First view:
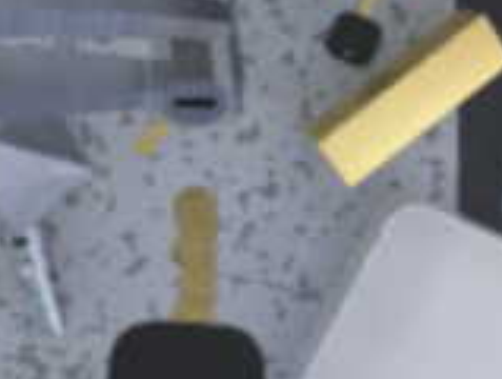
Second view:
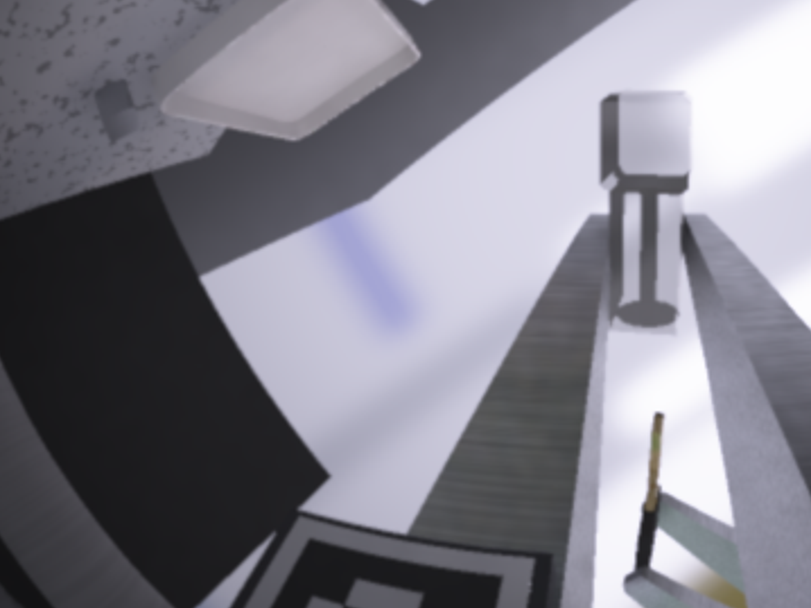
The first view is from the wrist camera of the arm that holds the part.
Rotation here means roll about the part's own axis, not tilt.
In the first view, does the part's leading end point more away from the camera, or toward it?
Away
